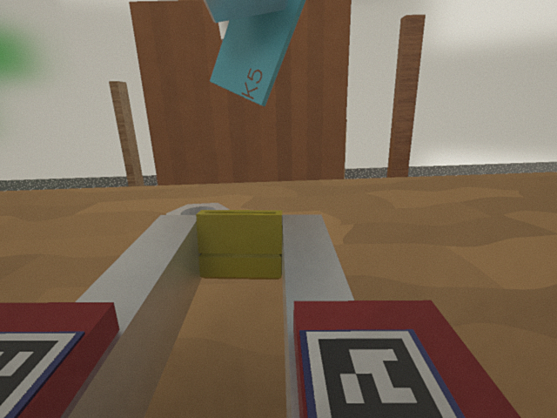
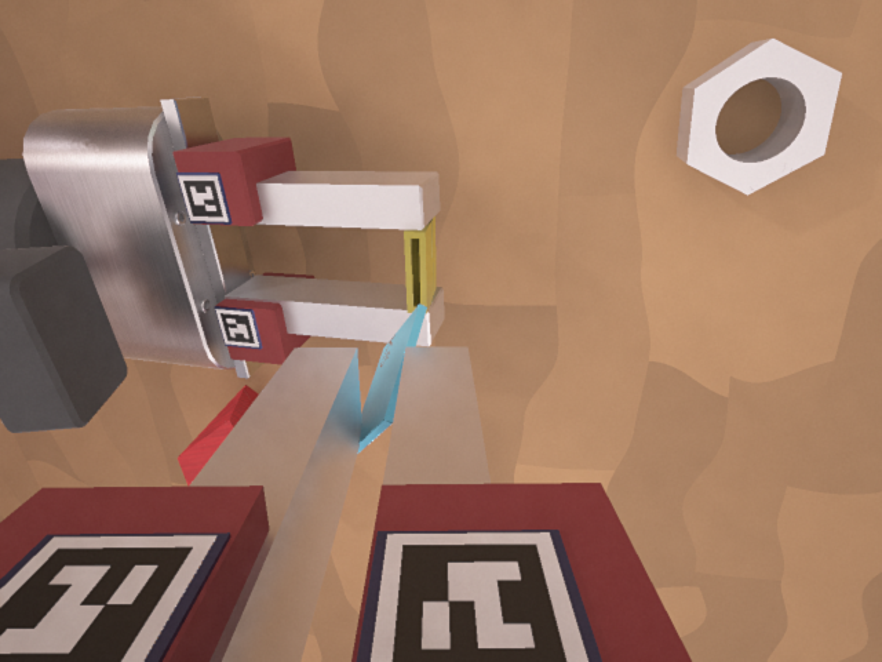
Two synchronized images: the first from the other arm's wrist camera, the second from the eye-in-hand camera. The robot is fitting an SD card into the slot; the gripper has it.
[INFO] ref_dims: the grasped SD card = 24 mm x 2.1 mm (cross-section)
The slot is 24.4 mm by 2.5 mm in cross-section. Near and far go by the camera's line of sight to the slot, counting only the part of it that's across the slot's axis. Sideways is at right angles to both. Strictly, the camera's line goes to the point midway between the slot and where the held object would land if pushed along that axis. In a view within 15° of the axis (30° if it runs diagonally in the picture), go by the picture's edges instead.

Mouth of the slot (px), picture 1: (240, 212)
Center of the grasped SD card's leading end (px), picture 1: (236, 93)
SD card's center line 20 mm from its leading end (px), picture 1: (258, 30)
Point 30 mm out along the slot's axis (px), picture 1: (237, 122)
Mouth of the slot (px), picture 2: (415, 274)
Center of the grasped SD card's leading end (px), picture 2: (404, 328)
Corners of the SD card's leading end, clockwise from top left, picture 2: (419, 303), (427, 306), (390, 350), (383, 347)
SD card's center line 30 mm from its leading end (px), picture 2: (370, 431)
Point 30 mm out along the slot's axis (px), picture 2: (396, 315)
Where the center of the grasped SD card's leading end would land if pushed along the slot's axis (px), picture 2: (427, 272)
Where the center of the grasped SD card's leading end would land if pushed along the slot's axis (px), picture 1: (239, 209)
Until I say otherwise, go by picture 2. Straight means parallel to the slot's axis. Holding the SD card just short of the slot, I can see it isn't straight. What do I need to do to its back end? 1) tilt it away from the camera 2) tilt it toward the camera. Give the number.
2
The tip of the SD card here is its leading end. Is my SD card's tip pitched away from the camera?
No.
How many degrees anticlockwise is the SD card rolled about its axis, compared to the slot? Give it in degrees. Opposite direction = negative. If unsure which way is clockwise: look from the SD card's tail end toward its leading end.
-31.6
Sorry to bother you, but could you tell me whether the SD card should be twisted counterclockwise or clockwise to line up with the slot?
Counterclockwise
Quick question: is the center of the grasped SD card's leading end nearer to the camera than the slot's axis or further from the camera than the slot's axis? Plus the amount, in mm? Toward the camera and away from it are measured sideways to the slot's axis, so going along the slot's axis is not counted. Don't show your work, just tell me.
Nearer, 2.4 mm
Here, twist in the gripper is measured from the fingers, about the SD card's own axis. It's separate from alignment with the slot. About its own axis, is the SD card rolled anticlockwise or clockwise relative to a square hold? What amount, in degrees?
Clockwise, 27.3°
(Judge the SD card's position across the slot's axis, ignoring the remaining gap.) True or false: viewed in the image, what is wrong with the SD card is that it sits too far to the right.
True
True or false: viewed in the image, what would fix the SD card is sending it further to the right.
False
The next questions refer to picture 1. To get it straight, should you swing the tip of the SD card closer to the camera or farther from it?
closer
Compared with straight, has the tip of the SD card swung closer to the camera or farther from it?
farther
